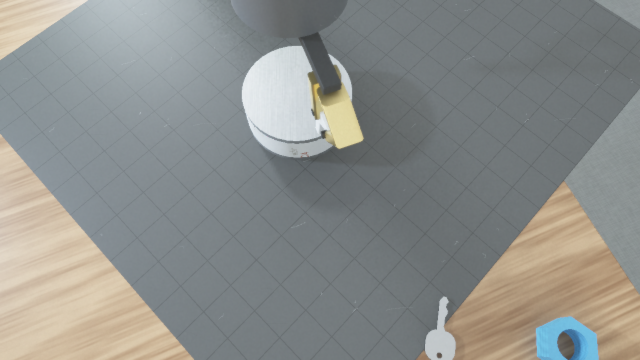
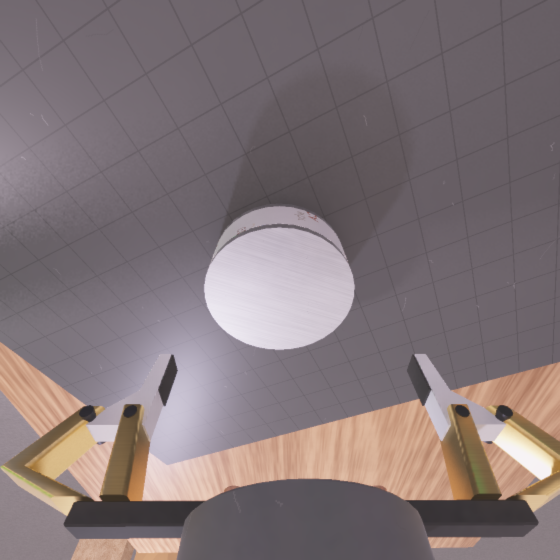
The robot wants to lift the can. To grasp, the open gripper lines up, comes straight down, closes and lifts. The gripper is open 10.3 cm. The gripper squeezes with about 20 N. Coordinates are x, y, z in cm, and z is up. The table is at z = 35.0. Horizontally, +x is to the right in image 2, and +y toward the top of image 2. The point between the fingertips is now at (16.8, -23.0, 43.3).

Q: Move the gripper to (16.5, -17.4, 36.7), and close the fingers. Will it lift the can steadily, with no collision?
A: No.
